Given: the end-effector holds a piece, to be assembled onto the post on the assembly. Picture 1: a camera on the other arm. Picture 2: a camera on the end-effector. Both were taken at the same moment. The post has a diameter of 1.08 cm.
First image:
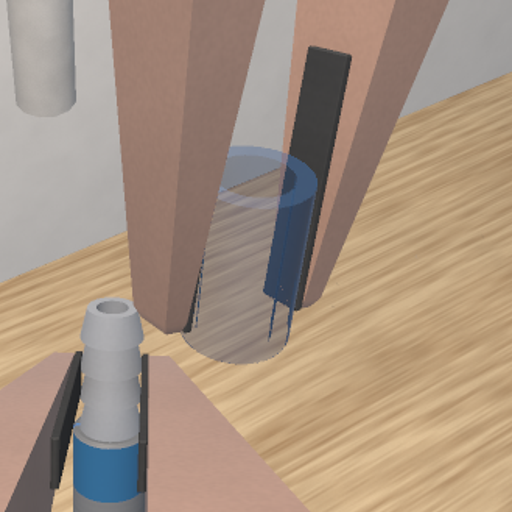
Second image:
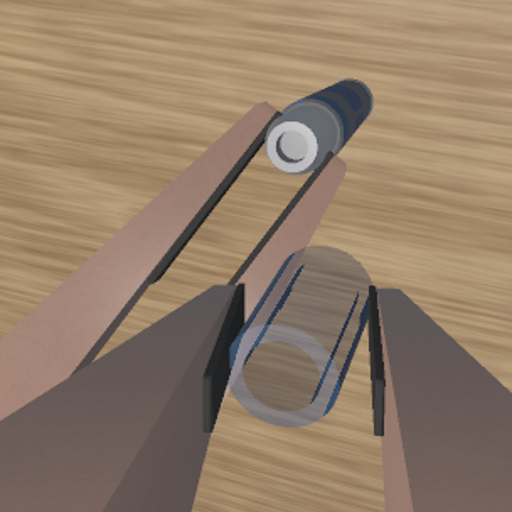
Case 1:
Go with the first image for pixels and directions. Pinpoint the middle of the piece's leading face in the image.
(233, 328)

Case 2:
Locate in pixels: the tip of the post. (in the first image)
(112, 307)

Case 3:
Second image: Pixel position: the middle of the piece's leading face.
(324, 290)

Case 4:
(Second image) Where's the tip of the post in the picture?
(291, 147)

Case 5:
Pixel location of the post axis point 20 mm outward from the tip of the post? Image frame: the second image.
(272, 162)

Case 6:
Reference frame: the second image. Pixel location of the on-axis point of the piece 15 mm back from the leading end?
(301, 336)

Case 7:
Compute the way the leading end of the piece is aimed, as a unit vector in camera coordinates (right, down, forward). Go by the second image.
[0.21, -0.35, 0.91]

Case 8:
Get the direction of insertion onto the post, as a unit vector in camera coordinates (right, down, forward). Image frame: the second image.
[0.08, -0.14, 0.99]

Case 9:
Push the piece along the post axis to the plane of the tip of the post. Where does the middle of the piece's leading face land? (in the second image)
(327, 284)

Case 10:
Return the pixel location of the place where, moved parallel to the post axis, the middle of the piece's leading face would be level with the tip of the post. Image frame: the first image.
(231, 351)

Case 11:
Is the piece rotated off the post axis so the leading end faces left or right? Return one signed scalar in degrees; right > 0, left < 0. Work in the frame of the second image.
8

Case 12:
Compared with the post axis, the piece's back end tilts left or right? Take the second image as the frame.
Left

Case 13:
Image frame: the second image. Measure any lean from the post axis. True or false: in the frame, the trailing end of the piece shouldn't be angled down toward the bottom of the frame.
True

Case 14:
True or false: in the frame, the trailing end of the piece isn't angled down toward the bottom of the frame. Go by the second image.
False

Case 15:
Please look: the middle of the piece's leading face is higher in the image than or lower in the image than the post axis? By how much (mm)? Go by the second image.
23.1 mm lower

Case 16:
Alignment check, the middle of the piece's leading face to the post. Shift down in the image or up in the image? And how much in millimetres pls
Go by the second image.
23.1 mm up

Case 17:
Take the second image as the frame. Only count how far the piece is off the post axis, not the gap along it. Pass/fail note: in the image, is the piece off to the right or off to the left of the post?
Off to the right

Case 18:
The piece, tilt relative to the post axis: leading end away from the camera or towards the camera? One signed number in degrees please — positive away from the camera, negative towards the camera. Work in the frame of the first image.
14

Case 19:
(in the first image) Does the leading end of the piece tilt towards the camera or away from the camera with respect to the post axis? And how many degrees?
14 degrees away
